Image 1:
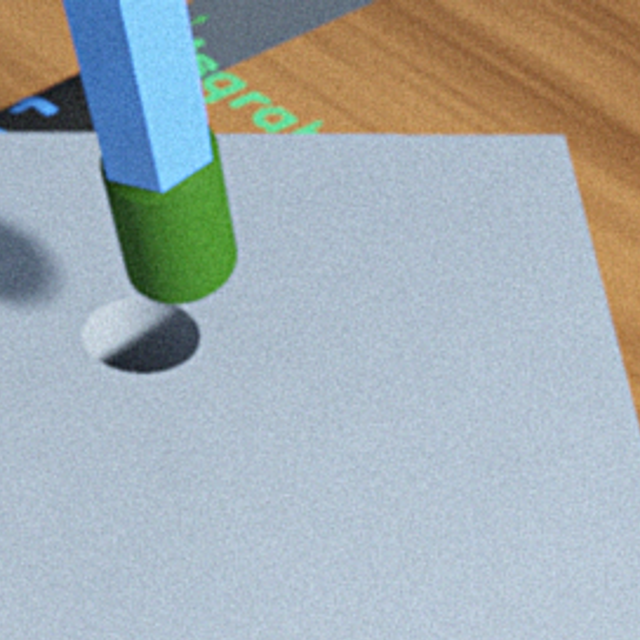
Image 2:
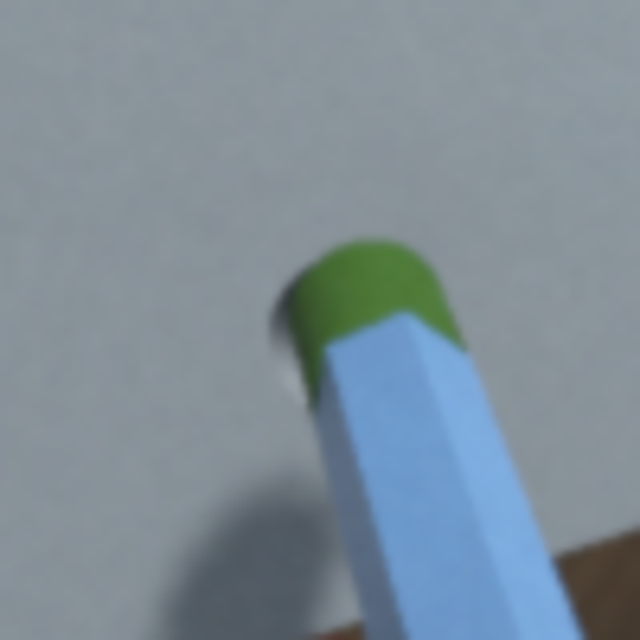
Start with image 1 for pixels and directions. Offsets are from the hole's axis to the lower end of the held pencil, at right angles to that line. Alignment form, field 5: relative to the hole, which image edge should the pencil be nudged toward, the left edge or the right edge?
Left edge

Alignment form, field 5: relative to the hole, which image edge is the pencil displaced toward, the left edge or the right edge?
Right edge

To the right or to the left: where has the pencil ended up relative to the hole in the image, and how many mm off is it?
To the right, 2.9 mm

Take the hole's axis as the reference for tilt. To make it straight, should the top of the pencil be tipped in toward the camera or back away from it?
It should be tipped 13 degrees back away from the camera.

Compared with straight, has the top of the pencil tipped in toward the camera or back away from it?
It has tipped 13 degrees in toward the camera.

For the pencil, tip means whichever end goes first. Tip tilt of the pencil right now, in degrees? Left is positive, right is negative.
-10°

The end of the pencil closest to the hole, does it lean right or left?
It leans right.

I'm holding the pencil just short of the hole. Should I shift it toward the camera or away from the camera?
I should shift it away from the camera.

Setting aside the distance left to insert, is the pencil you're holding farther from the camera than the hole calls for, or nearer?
Nearer
